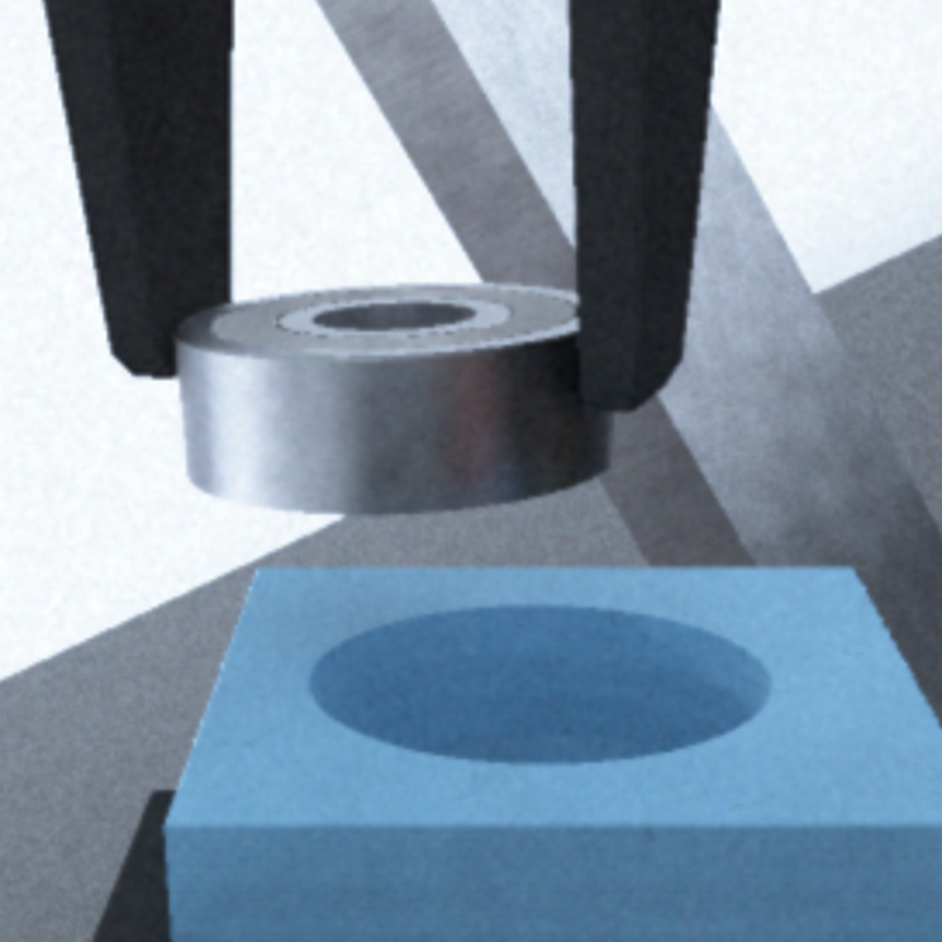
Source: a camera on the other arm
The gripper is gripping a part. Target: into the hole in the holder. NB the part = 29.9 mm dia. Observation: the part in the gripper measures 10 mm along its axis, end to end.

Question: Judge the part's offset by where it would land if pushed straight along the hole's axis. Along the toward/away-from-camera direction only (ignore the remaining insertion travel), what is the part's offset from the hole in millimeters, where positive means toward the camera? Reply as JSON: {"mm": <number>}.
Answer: {"mm": -14}

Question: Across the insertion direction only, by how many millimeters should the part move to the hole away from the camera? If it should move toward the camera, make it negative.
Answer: -14 mm

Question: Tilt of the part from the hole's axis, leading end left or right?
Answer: Right

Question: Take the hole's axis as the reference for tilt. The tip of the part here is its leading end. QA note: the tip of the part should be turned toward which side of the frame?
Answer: Left
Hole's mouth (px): [539, 676]
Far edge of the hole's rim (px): [532, 605]
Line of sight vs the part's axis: 77 deg
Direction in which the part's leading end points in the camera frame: [0.03, 0.93, 0.37]
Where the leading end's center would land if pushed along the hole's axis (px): [404, 611]
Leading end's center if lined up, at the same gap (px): [541, 513]
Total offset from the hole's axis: 17 mm
